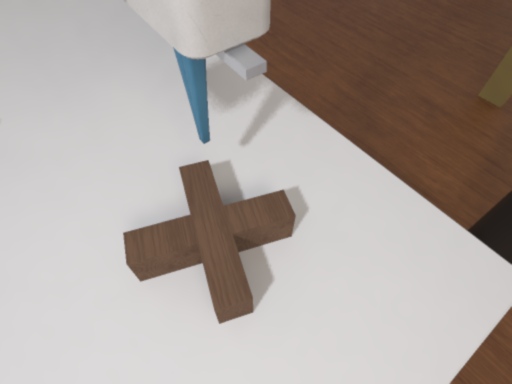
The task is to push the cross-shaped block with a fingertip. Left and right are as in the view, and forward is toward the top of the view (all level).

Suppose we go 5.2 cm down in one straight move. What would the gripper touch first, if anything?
The cross-shaped block
